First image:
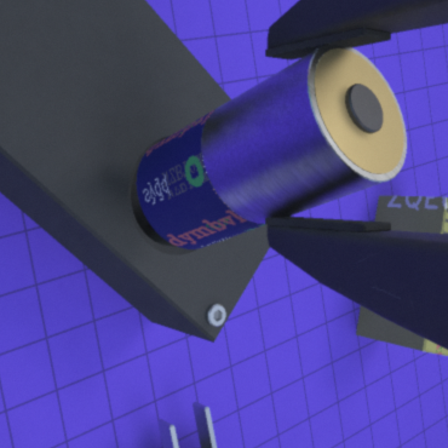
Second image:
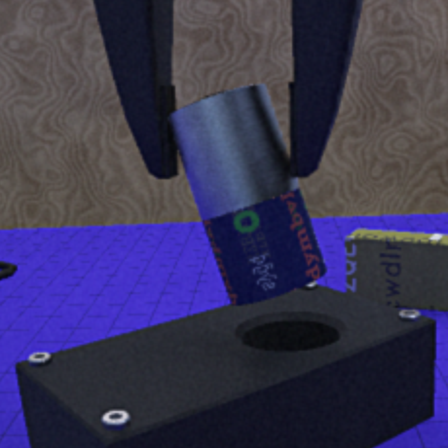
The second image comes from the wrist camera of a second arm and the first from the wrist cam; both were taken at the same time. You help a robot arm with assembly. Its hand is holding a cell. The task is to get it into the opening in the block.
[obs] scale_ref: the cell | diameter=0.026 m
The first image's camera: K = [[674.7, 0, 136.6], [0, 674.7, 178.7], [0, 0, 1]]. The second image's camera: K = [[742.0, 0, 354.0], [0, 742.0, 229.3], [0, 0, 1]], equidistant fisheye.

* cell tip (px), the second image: (279, 288)
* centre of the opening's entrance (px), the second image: (290, 330)
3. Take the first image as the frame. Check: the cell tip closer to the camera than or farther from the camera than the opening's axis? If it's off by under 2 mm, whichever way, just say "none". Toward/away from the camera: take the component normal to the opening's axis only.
closer
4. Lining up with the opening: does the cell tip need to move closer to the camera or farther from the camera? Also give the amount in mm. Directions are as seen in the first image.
farther, 10 mm
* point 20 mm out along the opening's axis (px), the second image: (288, 259)
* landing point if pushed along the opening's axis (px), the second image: (282, 343)
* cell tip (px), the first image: (181, 194)
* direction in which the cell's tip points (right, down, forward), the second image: [0.31, 0.94, 0.11]
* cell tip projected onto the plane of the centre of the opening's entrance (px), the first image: (146, 193)
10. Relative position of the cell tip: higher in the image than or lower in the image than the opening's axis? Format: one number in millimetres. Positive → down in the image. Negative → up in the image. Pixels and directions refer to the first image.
0
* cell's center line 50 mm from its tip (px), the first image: (361, 109)
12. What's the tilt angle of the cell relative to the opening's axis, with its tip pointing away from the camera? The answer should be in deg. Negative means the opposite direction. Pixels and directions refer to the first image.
-4
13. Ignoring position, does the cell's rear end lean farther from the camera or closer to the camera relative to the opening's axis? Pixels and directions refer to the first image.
farther
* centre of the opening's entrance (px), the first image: (179, 194)
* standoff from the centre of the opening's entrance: 15 mm
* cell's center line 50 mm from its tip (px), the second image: (216, 100)
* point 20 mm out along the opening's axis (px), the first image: (230, 196)
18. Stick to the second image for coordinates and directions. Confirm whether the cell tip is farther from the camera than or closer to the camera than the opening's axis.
closer
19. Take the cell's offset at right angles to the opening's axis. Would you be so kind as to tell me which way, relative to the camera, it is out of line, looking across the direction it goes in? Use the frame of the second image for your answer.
Toward the camera
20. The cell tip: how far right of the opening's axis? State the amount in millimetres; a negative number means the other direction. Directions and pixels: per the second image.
-2
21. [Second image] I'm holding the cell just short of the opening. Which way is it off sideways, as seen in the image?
Left.
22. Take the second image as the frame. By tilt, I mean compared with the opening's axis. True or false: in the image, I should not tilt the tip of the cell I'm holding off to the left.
False
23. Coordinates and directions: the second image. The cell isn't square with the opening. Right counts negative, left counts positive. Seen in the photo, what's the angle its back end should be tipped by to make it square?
-17°
